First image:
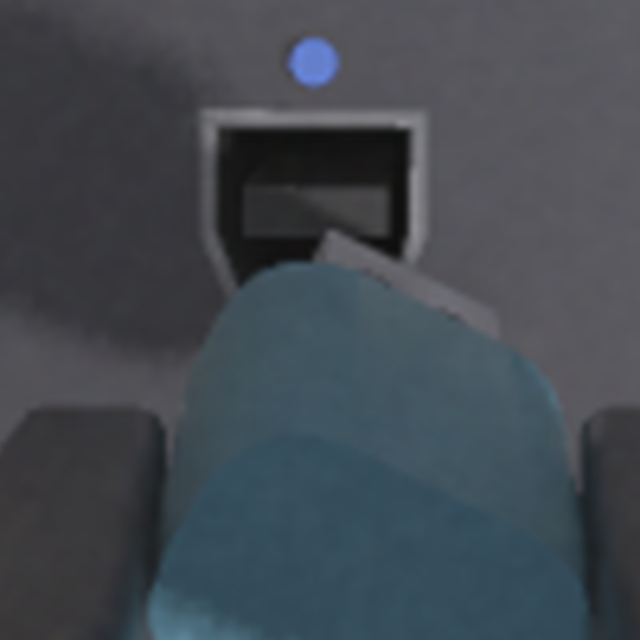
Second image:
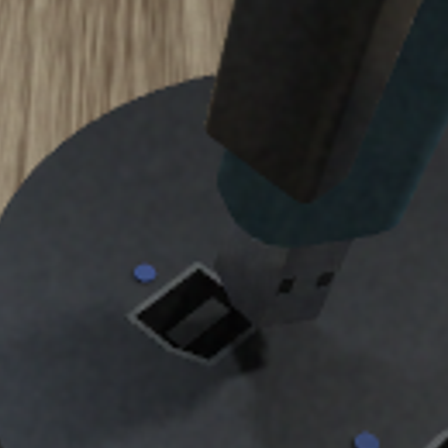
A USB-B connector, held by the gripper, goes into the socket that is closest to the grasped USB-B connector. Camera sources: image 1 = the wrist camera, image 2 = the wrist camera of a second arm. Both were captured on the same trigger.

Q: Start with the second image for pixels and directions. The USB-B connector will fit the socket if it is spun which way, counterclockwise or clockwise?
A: counterclockwise
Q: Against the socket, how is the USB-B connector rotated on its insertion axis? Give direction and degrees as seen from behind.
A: Clockwise 27°
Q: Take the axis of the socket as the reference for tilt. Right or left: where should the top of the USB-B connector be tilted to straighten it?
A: left
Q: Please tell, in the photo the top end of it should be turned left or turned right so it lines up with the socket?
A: left
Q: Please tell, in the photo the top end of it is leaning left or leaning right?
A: right
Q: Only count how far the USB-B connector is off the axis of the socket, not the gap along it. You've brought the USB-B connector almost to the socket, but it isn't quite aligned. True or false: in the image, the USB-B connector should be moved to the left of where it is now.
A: True
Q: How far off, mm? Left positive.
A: -5.7 mm
